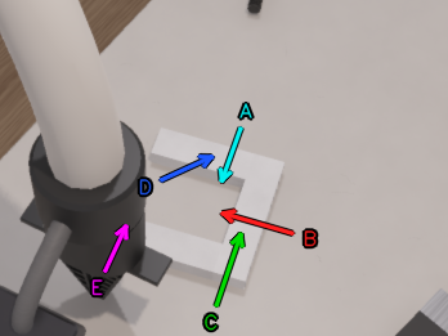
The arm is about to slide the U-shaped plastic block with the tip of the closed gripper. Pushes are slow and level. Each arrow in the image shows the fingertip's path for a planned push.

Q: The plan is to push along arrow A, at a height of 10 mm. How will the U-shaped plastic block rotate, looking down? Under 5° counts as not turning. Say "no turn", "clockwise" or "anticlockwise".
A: no turn
